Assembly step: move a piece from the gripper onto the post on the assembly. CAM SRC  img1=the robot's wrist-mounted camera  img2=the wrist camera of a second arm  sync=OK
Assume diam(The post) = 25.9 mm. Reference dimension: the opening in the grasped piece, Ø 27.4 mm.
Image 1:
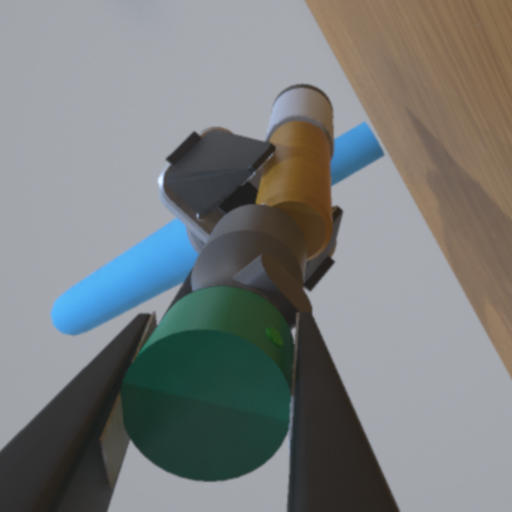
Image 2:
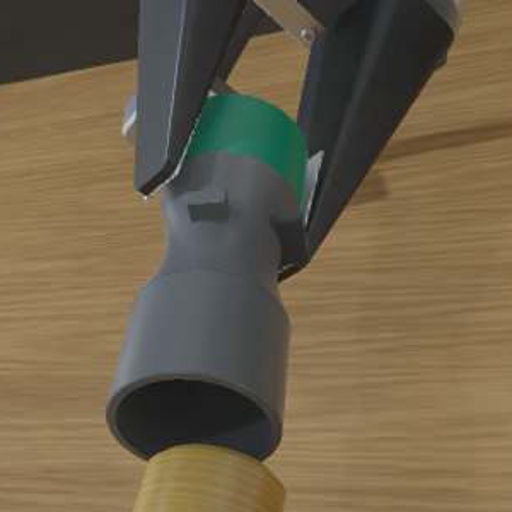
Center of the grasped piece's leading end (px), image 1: x=258, y=250
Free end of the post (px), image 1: x=291, y=231
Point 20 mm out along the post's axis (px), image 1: x=288, y=267
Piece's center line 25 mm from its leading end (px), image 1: x=246, y=285
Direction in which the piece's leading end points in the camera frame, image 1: [0.00, -0.22, 0.98]
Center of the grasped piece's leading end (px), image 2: x=194, y=428
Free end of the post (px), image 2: x=219, y=473
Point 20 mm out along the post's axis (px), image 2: x=243, y=382
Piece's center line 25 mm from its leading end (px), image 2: x=211, y=322
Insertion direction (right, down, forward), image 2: [-0.17, 0.82, -0.55]
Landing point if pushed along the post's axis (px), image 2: x=190, y=441
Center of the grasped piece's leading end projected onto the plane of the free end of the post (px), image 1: x=259, y=246

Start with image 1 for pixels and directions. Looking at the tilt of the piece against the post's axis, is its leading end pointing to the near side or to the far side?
Far side

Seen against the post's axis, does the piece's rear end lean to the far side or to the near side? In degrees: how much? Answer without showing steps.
9° to the near side

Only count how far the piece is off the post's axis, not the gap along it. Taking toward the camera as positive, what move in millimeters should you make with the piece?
6.7 mm

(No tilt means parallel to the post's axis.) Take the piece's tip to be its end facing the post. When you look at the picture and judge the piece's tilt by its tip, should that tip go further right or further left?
The tip should go further left.
